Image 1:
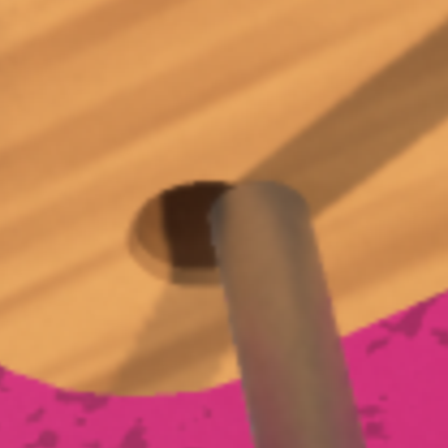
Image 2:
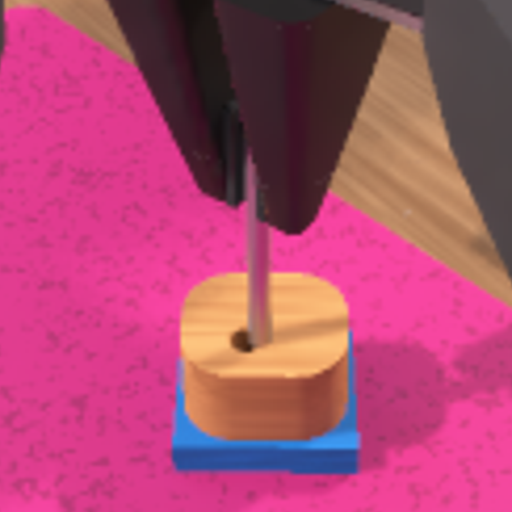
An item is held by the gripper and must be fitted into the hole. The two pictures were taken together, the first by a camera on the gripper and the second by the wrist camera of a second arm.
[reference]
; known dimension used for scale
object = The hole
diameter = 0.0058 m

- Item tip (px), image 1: (259,215)
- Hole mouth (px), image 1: (204,234)
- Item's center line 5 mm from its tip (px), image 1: (284,328)
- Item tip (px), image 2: (260,338)
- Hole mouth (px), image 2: (246,338)
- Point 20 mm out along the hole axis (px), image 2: (243,256)
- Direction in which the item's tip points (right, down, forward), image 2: [0.04, 0.86, 0.52]
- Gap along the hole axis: 0 mm
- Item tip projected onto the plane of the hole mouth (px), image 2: (260,339)
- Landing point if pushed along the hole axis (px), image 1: (258,212)

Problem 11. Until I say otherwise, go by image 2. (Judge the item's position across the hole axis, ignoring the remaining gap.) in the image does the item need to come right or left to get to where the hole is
left

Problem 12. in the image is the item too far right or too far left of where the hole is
too far right

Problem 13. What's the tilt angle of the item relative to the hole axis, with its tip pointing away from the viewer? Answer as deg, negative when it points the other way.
0
